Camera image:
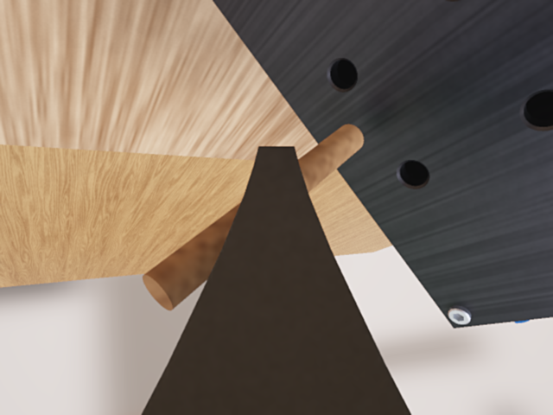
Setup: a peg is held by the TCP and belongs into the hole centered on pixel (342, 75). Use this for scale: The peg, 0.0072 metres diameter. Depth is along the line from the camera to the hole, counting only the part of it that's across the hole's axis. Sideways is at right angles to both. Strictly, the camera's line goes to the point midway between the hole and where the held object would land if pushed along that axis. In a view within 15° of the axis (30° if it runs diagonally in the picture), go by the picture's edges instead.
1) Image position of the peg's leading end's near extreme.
[360, 131]

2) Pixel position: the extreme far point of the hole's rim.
[332, 83]

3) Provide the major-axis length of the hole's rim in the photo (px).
30 px

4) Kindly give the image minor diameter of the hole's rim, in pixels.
26 px

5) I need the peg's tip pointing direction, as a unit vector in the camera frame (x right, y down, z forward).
[0.62, -0.51, 0.59]

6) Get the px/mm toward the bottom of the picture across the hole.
3.9

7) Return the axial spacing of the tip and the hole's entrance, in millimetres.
8.5 mm

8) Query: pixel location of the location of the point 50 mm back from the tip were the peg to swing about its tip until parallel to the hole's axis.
[222, 253]

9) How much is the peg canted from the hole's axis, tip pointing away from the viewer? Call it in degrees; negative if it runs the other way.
-4.9

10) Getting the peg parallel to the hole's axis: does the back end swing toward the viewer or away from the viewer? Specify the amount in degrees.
toward, 4.9 deg
